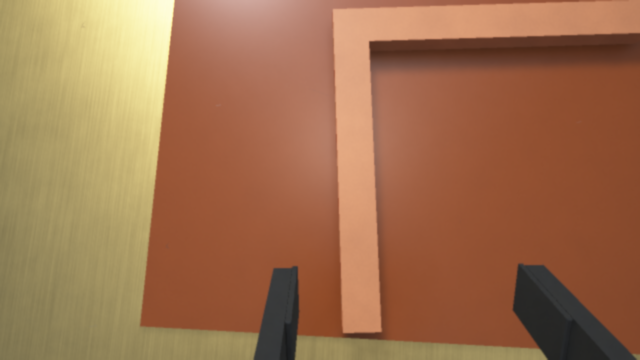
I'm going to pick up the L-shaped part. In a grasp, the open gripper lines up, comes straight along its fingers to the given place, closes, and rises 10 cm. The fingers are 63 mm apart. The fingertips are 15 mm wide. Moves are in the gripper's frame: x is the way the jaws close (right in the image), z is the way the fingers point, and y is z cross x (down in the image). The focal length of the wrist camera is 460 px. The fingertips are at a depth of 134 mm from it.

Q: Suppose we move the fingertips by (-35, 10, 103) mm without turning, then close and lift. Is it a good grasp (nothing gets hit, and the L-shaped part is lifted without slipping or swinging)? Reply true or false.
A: false
